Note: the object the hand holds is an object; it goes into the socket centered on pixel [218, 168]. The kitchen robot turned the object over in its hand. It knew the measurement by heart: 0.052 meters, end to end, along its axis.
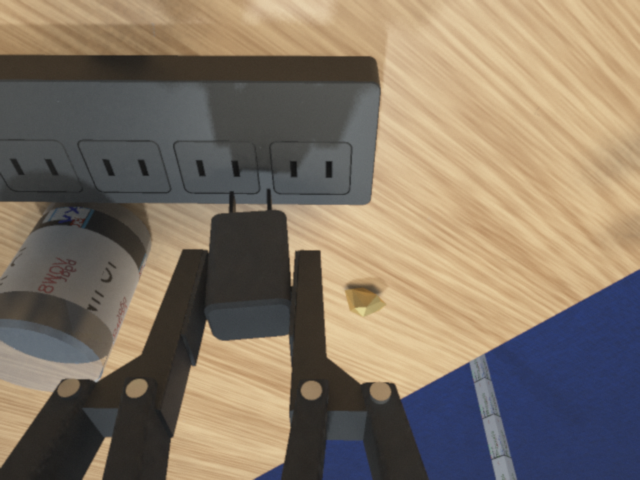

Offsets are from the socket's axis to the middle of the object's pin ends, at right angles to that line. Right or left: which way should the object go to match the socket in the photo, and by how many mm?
Left, 13.4 mm
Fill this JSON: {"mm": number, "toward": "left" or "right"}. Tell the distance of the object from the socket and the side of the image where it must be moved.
{"mm": 13.4, "toward": "left"}
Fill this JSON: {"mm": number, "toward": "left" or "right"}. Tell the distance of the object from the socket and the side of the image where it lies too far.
{"mm": 13.4, "toward": "right"}
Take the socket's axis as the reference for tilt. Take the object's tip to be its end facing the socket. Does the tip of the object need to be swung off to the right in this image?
Yes.
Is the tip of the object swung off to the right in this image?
No.
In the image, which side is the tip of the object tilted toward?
Left
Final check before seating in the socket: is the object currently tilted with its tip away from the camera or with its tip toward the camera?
It is tilted with its tip 2° toward the camera.
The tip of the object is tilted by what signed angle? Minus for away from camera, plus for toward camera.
+2°
